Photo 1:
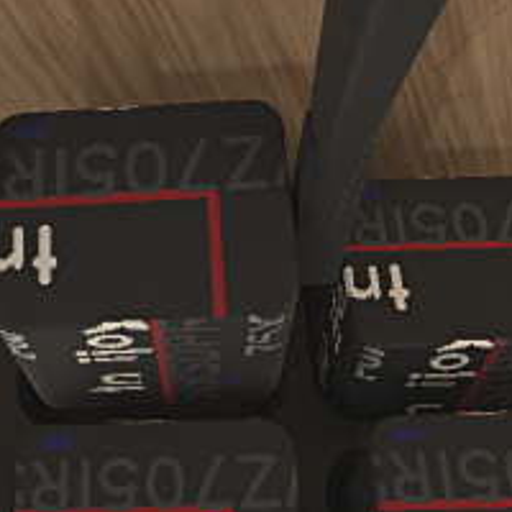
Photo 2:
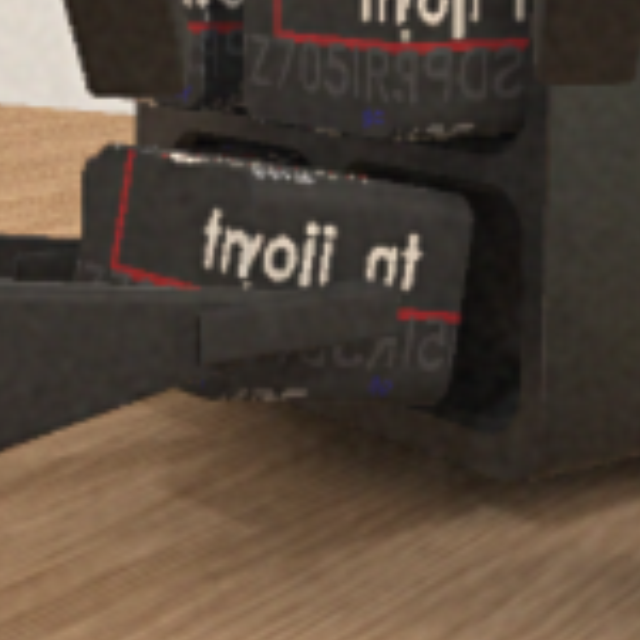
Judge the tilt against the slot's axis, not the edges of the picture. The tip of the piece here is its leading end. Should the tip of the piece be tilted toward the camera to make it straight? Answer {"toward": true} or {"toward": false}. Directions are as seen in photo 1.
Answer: {"toward": true}

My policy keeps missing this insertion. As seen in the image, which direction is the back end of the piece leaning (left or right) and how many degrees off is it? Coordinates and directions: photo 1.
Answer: Left, 3.0 degrees

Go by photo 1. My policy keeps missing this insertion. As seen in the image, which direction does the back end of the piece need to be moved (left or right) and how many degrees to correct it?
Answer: Right, 3.0 degrees

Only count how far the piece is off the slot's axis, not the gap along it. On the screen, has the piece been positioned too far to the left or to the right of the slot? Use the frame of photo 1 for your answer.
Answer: It has been positioned too far to the right.

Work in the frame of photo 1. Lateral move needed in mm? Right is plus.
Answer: -0.9 mm

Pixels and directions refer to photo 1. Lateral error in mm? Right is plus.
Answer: 0.9 mm

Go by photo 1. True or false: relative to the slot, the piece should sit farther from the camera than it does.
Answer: True

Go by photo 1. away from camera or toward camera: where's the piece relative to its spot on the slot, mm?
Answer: toward camera, 2.5 mm

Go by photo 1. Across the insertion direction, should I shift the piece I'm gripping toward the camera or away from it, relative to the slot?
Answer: I should shift it away from the camera.
